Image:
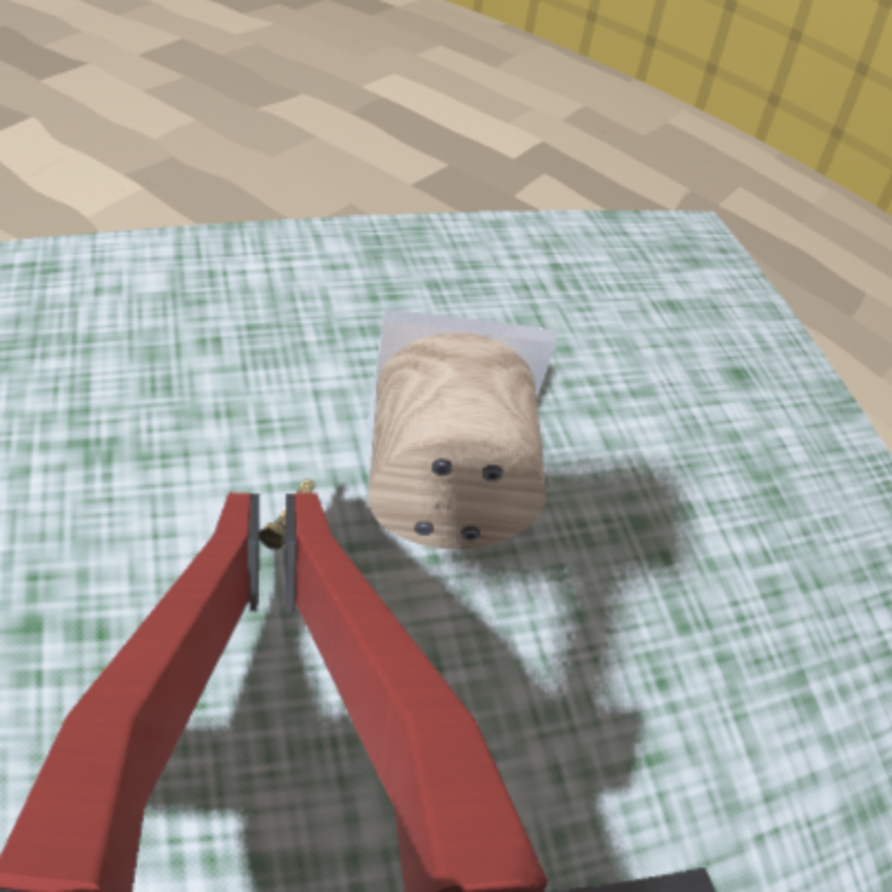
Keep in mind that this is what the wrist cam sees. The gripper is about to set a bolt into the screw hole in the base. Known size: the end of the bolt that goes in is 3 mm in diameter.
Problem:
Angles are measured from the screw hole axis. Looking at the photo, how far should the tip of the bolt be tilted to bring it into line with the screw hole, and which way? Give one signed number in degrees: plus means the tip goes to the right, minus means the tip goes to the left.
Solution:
-14°
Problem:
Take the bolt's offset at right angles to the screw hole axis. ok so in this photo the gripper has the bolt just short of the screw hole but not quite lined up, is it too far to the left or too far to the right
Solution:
too far to the left
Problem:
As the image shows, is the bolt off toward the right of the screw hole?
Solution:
No
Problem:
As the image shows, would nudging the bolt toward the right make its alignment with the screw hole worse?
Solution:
No
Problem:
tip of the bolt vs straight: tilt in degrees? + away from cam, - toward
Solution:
+19°
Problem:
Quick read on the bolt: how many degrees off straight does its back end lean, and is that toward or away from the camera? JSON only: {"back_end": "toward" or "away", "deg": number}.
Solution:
{"back_end": "toward", "deg": 19}
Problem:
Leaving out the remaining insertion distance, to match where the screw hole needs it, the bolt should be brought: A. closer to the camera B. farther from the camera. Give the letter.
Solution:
B
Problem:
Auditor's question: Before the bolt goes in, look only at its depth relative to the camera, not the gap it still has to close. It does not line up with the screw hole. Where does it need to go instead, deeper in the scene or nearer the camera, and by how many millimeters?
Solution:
Deeper in the scene, 9.6 mm
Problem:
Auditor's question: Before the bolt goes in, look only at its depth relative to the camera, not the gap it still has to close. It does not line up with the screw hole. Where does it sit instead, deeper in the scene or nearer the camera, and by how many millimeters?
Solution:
Nearer the camera, 9.6 mm
